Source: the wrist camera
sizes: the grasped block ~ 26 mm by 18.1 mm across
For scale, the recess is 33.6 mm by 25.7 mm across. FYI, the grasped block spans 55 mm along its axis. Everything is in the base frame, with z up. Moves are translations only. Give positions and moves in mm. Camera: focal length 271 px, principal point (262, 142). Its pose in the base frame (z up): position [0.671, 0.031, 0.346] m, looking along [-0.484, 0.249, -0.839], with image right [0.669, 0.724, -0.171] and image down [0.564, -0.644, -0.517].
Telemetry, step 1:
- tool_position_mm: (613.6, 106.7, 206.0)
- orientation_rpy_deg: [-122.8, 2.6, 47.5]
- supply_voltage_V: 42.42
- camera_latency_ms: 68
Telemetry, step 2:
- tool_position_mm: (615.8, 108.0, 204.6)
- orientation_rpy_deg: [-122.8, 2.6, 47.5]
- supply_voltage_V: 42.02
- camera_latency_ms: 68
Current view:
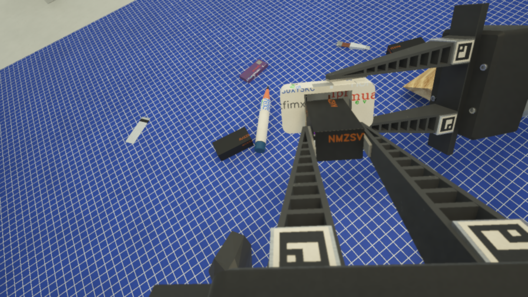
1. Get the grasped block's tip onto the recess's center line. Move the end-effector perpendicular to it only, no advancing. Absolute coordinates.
(617.9, 110.5, 204.7)

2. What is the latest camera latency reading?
68 ms
